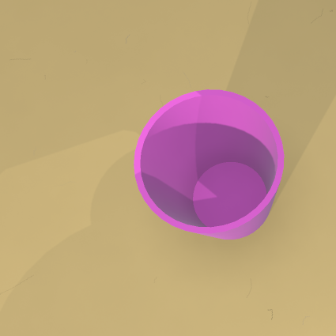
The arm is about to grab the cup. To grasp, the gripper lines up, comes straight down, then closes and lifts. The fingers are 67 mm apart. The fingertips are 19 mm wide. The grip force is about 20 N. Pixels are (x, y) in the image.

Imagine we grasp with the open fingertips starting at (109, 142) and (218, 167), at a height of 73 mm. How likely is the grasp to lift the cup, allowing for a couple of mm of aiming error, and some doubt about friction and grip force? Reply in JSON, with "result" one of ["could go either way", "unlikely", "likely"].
{"result": "likely"}
